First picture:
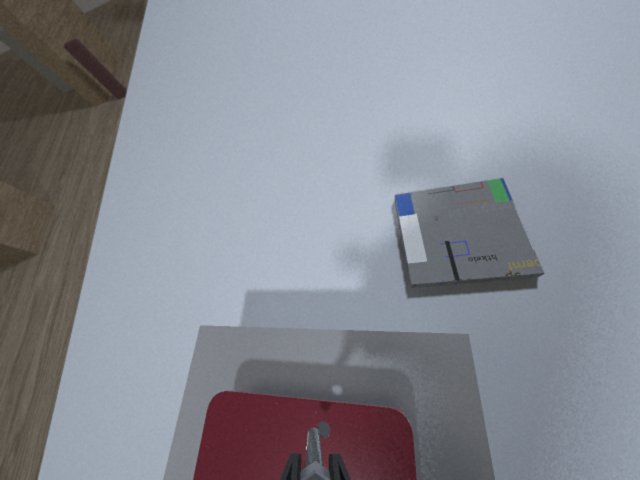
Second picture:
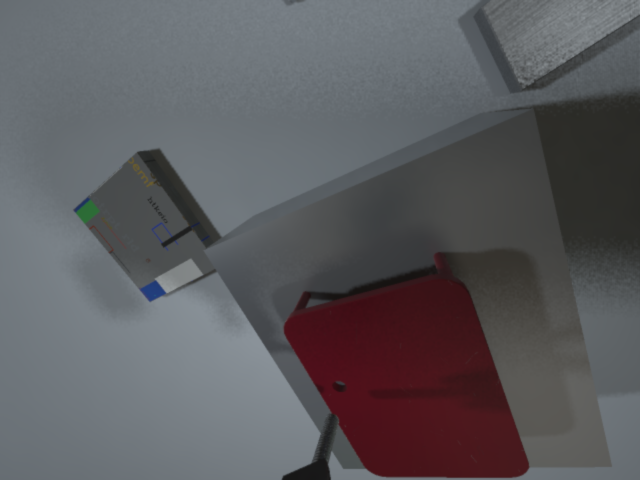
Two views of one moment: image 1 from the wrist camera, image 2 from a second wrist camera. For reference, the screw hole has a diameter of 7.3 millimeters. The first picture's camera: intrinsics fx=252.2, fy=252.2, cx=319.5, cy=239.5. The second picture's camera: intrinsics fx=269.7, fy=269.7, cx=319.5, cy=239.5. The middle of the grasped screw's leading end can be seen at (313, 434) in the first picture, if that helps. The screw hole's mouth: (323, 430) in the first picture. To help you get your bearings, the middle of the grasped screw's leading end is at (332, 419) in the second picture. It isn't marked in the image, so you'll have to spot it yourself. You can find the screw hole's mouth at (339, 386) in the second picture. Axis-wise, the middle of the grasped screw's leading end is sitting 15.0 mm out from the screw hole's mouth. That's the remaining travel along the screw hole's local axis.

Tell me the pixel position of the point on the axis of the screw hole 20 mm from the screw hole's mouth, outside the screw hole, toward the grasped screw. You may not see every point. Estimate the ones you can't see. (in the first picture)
(312, 441)
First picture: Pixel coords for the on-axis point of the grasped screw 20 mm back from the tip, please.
(314, 455)
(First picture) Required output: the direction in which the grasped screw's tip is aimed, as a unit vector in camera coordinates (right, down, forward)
[-0.04, 0.32, 0.95]
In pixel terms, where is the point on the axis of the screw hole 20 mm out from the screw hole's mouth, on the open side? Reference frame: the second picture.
(331, 429)
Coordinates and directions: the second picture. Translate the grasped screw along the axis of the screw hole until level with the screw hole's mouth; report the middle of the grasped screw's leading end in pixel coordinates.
(338, 388)
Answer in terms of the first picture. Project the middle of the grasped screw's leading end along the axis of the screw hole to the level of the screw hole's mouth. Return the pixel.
(321, 427)
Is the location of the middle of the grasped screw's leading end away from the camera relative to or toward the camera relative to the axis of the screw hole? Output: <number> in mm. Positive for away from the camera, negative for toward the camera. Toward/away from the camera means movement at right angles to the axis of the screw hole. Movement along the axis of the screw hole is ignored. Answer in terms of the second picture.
1.6
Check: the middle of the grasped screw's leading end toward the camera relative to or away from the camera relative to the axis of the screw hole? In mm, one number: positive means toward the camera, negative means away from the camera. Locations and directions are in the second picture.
-1.6
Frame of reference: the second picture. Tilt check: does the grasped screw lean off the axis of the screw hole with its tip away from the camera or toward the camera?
Away
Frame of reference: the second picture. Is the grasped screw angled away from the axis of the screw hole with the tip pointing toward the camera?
No
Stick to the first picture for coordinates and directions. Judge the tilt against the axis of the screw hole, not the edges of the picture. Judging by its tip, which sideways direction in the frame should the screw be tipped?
Right
